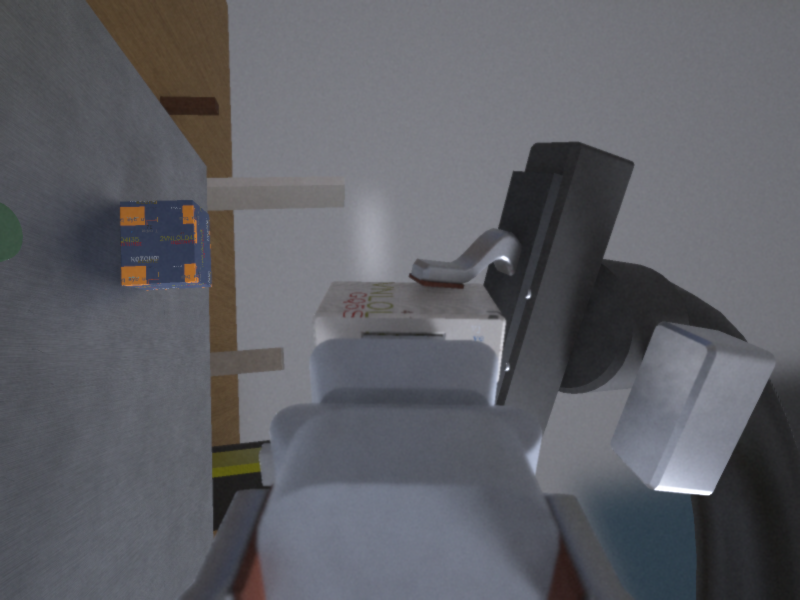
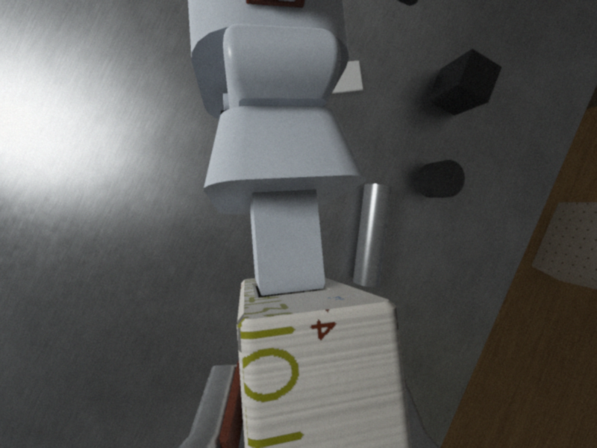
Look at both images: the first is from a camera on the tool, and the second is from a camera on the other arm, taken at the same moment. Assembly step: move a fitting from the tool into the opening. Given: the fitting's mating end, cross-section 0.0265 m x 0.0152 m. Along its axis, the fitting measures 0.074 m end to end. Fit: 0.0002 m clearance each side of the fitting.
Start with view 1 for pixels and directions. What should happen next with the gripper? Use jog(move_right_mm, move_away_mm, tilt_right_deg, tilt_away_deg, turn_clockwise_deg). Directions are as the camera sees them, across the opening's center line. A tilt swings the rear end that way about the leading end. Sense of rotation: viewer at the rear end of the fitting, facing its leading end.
jog(0.1, 0.0, 0, 0, 0)
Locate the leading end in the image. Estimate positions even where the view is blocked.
(402, 354)
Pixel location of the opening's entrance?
(402, 354)
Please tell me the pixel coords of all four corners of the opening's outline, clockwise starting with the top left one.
(363, 333), (443, 334), (440, 375), (364, 373)
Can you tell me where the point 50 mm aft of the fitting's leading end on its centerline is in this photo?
(404, 465)
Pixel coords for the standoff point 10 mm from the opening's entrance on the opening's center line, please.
(403, 370)
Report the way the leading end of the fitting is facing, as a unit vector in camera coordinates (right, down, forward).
[0.00, -0.35, 0.94]
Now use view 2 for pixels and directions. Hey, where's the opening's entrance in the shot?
(285, 285)
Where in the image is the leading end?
(285, 285)
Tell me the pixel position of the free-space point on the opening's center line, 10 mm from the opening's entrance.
(282, 249)
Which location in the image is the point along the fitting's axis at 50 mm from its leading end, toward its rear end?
(270, 109)
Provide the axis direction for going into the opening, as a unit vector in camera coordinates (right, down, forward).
[0.09, 0.99, -0.08]
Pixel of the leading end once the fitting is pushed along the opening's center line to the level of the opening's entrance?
(285, 285)
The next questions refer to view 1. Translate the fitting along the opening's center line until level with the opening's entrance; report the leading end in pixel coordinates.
(402, 354)
